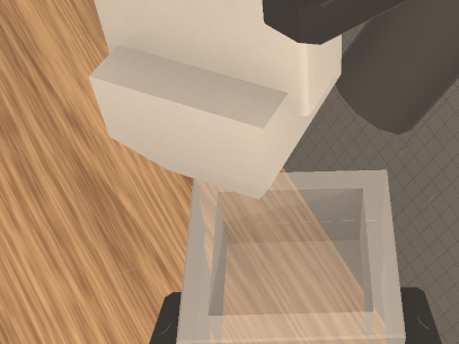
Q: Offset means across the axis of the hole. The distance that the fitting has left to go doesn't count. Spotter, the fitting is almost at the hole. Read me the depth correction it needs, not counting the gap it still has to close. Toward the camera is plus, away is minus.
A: +1.5 mm
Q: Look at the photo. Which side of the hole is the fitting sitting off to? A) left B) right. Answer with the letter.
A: A
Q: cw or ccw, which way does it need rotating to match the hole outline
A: ccw
